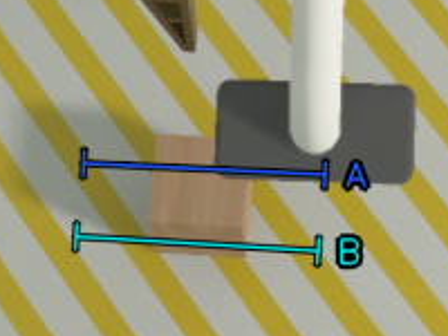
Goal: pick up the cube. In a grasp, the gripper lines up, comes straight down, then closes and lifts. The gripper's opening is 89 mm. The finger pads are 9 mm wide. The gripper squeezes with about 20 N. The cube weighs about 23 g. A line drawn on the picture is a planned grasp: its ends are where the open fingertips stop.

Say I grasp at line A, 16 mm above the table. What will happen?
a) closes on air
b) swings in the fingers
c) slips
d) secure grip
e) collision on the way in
d
